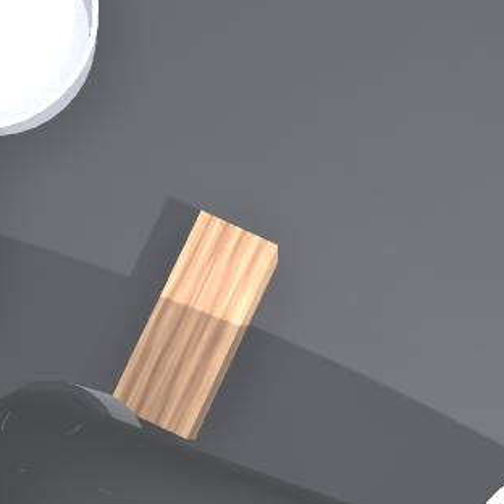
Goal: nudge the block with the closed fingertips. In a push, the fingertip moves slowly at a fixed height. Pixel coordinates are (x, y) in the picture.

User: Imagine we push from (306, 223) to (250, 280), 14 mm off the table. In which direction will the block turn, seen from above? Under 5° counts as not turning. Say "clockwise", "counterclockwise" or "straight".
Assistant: straight
